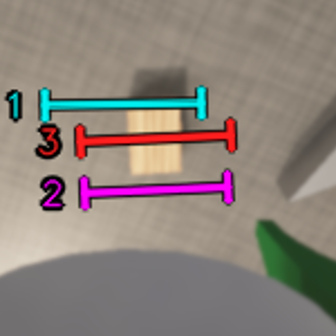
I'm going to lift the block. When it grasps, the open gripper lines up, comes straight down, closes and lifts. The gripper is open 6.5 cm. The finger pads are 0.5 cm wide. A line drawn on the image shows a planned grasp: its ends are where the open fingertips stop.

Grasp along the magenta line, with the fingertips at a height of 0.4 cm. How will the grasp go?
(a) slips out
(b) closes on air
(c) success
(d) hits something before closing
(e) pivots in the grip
b
